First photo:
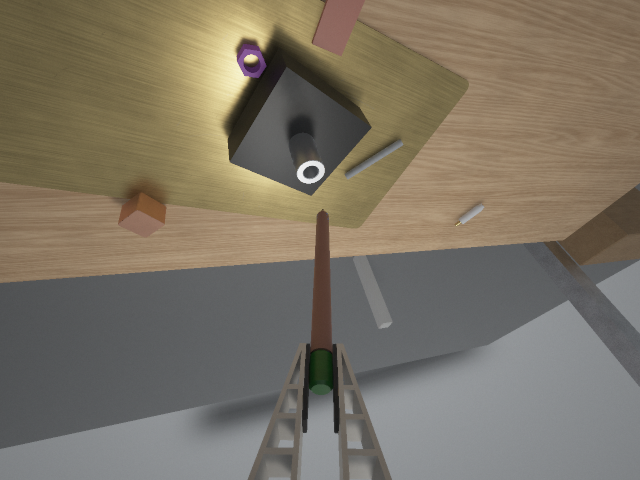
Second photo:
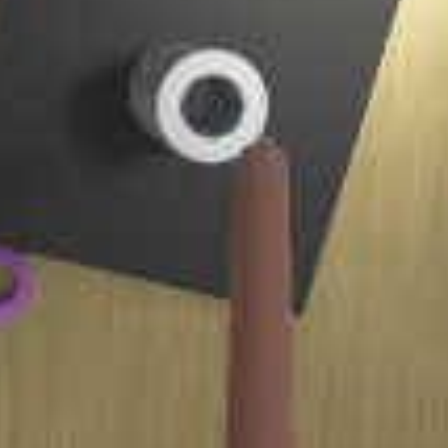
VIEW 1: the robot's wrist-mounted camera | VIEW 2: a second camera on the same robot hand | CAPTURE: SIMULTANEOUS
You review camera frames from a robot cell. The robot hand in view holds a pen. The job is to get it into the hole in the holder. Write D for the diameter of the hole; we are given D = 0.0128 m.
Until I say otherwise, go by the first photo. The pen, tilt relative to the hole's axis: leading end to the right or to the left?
Right
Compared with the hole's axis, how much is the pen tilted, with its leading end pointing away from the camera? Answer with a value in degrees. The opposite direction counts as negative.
23.1
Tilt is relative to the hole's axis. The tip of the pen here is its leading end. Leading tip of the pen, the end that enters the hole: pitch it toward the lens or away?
Toward the lens
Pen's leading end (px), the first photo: x=322, y=209
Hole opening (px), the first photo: x=311, y=172
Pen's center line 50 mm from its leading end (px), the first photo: x=322, y=248
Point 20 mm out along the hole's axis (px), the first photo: x=316, y=189
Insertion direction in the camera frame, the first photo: [-0.23, -0.78, 0.59]
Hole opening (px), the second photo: x=213, y=106
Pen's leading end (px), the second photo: x=261, y=135
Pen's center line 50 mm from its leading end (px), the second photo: x=260, y=295
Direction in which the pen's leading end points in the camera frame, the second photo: [0.01, -0.54, 0.84]
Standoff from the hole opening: 42.9 mm
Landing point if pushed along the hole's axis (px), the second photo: x=210, y=111
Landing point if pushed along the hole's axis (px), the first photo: x=310, y=171
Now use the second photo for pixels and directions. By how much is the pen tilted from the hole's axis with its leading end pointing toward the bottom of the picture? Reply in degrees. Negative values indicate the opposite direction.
-20.0
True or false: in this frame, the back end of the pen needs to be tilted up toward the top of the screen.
True
